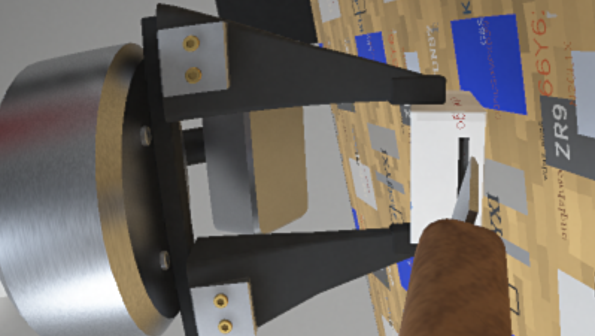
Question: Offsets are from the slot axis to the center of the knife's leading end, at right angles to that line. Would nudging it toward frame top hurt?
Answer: Yes
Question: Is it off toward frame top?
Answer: Yes
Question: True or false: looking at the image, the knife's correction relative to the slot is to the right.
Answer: True
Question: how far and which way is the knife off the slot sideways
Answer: 2 mm left
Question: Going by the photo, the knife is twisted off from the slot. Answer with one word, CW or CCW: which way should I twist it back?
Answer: CCW
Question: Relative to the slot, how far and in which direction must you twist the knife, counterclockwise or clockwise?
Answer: Twist it 14.5° counterclockwise.
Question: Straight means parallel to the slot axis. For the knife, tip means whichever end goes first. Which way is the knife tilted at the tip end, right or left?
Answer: Right
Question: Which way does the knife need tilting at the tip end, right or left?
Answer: Left
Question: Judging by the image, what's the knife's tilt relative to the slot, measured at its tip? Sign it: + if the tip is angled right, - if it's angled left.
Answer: 5.3°
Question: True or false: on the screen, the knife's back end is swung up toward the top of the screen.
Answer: False
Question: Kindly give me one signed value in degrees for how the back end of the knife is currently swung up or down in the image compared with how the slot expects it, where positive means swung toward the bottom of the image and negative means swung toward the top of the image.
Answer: +6.9°
